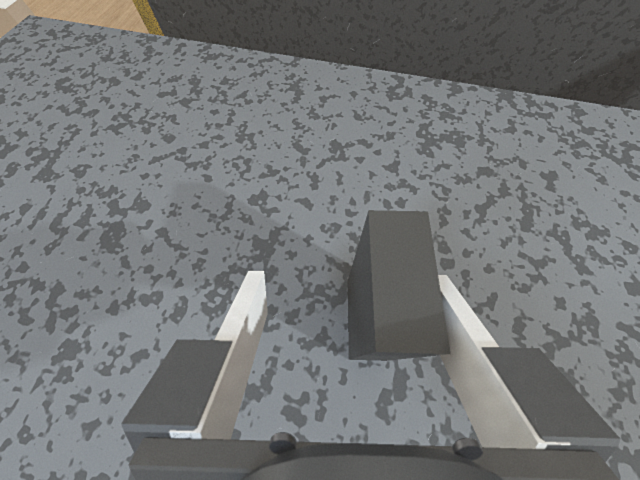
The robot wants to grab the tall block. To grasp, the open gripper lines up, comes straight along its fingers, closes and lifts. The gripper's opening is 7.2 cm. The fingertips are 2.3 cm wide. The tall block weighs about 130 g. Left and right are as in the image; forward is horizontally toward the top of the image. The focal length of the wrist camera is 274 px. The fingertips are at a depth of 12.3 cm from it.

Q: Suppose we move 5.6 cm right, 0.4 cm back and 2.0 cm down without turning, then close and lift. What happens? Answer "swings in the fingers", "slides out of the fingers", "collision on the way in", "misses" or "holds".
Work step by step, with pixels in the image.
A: Open fingertips: (381, 310) and (523, 313)
Their height above the table: 6.0 cm
Way in: a finger hits the tall block at (402, 353).
Answer: collision on the way in

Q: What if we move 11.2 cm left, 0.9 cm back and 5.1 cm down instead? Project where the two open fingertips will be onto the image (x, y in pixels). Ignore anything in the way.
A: (97, 327) and (214, 330)

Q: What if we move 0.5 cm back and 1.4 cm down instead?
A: (270, 310) and (417, 313)

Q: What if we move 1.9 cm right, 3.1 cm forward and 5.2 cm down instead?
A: (312, 265) and (420, 267)

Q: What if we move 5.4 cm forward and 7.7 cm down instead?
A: (289, 249) and (381, 250)

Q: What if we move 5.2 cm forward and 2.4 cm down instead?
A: (280, 217) and (398, 219)

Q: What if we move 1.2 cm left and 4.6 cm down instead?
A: (259, 311) and (378, 314)

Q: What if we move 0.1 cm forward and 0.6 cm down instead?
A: (269, 294) and (422, 297)
